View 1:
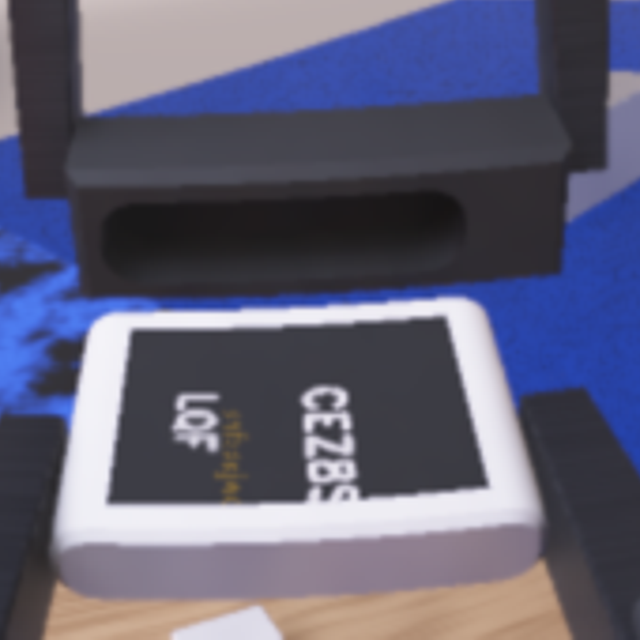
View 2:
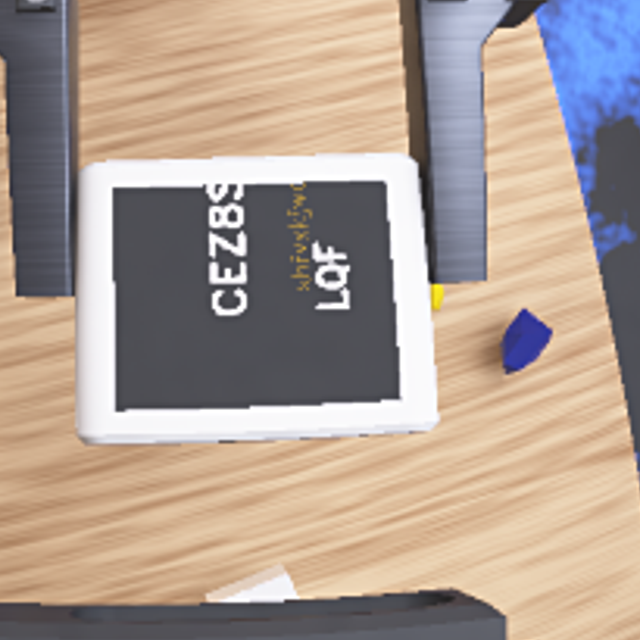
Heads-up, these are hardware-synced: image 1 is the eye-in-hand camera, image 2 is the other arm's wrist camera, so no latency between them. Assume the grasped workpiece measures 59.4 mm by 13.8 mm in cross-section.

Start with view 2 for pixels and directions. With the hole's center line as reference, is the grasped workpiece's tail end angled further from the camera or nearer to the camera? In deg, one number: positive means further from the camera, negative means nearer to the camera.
0
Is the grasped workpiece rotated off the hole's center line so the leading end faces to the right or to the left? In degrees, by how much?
0 degrees
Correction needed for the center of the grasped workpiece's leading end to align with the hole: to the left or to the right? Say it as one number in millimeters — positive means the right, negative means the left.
0.0
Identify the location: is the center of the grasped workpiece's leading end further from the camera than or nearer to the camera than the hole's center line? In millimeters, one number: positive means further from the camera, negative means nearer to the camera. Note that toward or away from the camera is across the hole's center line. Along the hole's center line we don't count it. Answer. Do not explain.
0.0
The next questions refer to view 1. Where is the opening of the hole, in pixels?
[283, 240]
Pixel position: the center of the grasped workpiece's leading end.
[288, 340]
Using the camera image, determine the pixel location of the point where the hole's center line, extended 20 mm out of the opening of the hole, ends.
[287, 308]
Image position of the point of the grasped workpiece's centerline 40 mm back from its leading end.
[298, 529]
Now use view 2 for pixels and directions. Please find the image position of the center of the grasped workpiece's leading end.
[258, 440]
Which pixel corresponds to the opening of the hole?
[263, 610]
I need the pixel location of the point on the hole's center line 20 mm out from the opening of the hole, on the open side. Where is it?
[259, 490]
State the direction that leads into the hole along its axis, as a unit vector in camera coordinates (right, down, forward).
[0.02, 0.94, -0.33]
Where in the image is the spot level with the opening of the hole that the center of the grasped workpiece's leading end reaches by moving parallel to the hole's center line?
[263, 610]
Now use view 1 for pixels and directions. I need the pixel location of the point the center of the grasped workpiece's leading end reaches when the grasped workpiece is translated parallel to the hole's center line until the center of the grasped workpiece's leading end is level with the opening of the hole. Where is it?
[283, 240]
